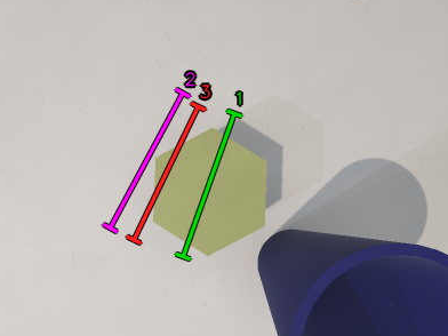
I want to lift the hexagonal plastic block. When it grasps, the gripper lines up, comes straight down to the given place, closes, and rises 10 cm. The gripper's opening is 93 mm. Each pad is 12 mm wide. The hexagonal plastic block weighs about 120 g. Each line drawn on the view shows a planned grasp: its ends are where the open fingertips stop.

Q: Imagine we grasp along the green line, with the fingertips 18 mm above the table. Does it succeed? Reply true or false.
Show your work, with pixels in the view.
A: Open fingertips: (183, 256) and (234, 113)
Way in: clear.
The fingers overlap it by 26 mm from their tips.
Width at the pads: 62 mm
Once gripped, the pads press on it about 10° from head-on.
Weight: about 120 g
Center of mass: (209, 191), 2 mm horizontally from the middle of where it's gripped
The pads can hold that.
Answer: true
